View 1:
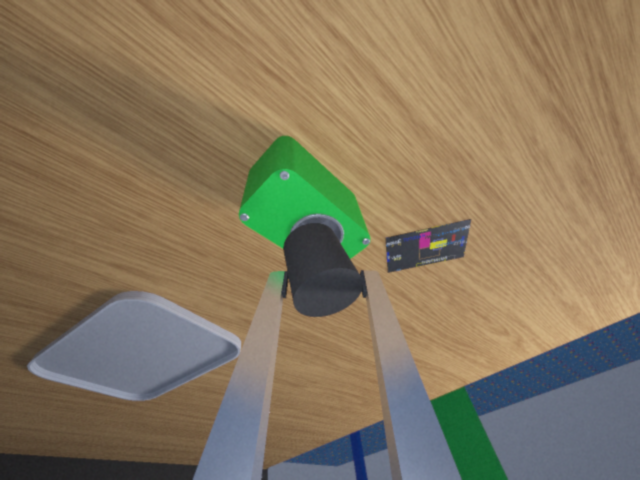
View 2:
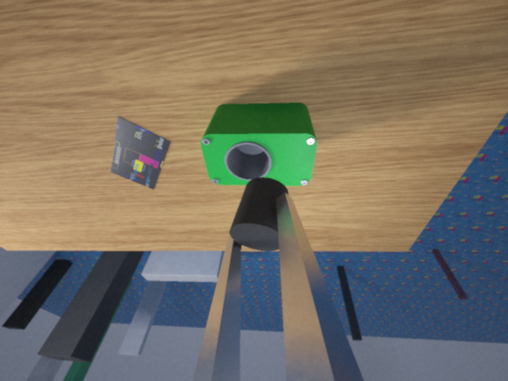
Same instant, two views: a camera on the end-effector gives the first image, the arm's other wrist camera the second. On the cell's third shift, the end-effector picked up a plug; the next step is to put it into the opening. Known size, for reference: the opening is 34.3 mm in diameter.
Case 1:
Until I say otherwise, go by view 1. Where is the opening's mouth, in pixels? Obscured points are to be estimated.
[317, 237]
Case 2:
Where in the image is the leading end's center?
[310, 244]
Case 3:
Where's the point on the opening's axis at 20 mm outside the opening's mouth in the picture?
[319, 257]
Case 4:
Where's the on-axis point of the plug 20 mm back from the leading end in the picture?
[319, 269]
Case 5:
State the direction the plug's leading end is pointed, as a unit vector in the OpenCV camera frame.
[-0.28, -0.63, 0.73]
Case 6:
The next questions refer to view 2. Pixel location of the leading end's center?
[266, 192]
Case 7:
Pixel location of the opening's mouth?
[248, 163]
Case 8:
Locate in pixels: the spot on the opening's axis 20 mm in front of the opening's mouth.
[245, 179]
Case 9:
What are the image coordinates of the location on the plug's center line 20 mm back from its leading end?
[261, 215]
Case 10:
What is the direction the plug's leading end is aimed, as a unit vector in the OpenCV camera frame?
[0.20, -0.77, 0.61]
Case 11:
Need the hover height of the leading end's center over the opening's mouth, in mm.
26
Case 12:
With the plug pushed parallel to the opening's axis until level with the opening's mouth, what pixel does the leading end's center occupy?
[267, 170]
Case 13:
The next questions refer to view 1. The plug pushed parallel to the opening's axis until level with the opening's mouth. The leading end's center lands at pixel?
[307, 219]
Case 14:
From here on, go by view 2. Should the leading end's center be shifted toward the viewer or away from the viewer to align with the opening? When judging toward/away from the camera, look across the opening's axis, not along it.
toward
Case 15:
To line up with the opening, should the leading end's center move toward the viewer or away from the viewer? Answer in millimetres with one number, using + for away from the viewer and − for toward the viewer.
-5
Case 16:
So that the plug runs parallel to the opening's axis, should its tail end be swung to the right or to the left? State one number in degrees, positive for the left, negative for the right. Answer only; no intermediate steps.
-7
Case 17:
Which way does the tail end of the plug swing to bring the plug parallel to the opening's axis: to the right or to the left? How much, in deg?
7 degrees right
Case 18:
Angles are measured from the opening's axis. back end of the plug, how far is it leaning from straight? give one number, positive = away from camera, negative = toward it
+8°
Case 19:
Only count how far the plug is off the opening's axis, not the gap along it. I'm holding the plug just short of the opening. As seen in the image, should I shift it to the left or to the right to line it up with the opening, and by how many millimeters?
To the left, 16 mm
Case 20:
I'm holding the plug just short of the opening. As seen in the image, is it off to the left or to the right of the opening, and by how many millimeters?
To the right, 16 mm
